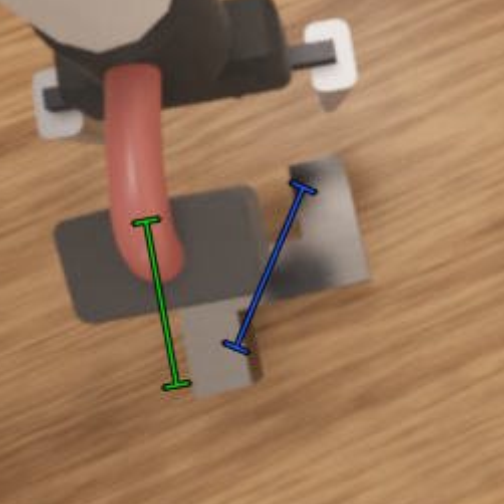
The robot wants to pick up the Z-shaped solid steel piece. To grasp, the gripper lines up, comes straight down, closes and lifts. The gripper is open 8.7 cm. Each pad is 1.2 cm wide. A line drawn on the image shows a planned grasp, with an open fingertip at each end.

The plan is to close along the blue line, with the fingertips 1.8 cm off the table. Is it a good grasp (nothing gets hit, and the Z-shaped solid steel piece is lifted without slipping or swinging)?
No
